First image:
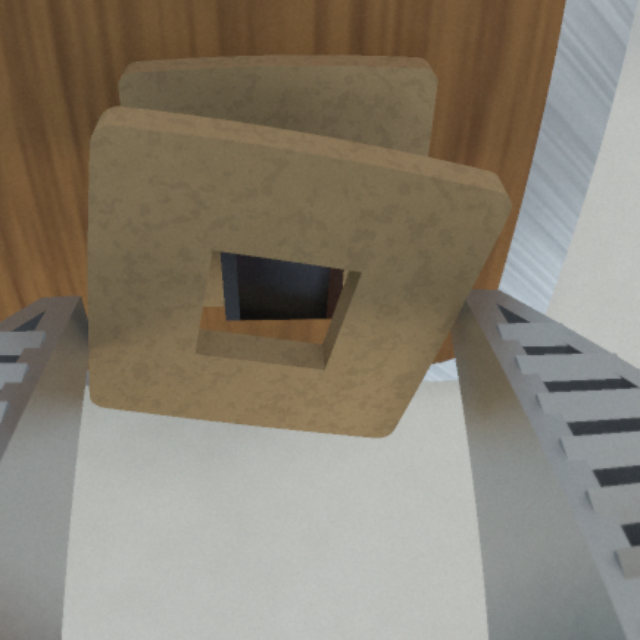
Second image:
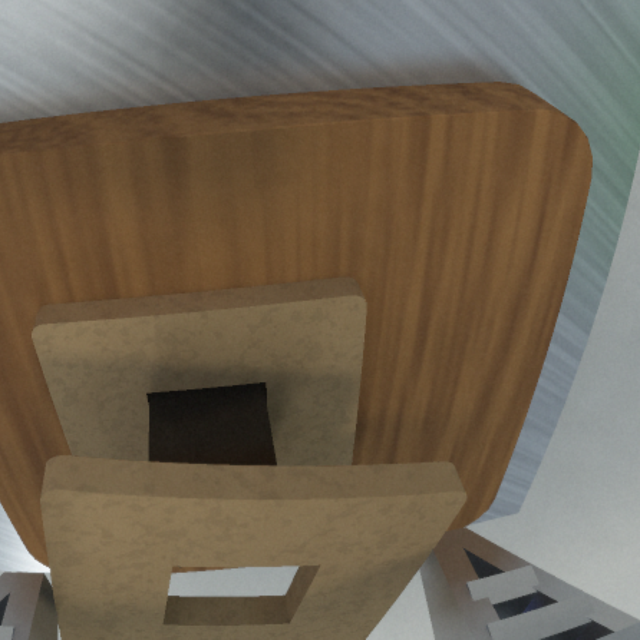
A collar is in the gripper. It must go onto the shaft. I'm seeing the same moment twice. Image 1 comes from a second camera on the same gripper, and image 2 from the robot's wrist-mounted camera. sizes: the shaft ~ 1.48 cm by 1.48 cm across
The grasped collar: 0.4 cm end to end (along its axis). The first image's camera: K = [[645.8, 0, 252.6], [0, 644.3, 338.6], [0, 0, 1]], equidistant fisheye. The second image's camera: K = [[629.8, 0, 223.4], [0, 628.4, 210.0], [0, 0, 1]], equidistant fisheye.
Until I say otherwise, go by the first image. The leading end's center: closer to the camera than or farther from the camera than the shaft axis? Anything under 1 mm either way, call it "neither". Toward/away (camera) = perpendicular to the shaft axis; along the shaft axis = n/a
Closer
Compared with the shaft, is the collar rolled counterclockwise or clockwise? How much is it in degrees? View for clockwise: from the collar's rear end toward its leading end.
Clockwise, 12 degrees
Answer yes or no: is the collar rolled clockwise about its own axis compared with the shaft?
Yes
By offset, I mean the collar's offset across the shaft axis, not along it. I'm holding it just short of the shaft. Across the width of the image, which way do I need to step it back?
To the right.
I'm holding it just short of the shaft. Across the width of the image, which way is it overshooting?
To the left.
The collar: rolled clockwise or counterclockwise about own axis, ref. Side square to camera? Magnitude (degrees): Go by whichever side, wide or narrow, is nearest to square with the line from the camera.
Clockwise, 12 degrees
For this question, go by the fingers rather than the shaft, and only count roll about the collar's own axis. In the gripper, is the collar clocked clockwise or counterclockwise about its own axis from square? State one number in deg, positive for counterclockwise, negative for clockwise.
-12
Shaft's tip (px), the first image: [283, 287]
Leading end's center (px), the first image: [273, 289]
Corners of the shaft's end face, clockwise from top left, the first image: [236, 252], [330, 251], [326, 319], [240, 320]
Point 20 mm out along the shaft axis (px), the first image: [288, 421]
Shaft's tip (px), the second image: [220, 542]
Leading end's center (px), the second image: [233, 568]
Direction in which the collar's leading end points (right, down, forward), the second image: [-0.07, -0.48, 0.88]
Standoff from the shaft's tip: 2.6 mm
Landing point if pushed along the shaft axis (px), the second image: [232, 549]
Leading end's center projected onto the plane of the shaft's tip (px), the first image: [272, 275]
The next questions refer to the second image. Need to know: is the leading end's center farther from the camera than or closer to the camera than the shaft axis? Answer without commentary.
Farther
